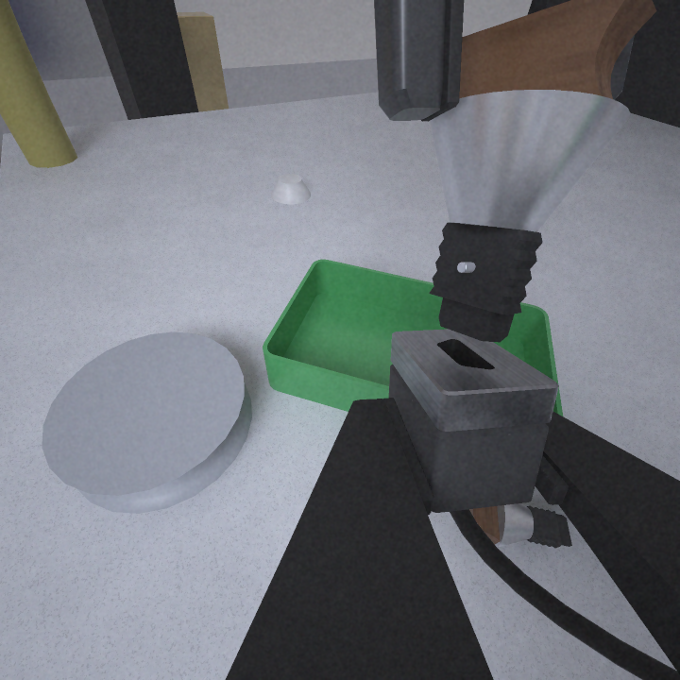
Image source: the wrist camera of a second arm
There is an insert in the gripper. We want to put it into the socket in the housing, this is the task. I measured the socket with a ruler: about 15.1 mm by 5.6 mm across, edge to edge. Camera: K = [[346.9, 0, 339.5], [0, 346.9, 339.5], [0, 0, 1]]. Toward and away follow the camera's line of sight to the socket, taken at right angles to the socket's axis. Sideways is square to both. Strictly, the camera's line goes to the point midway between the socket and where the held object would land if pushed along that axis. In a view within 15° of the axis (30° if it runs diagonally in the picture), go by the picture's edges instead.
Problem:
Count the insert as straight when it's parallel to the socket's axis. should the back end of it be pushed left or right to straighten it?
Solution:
left

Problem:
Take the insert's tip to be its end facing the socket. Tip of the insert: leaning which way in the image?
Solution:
Left

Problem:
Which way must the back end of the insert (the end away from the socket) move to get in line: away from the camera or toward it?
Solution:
Toward it

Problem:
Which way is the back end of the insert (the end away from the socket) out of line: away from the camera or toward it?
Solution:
Away from the camera

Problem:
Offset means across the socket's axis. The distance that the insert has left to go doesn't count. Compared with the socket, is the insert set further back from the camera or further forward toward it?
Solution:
Further forward

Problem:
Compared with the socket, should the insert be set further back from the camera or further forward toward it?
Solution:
Further back
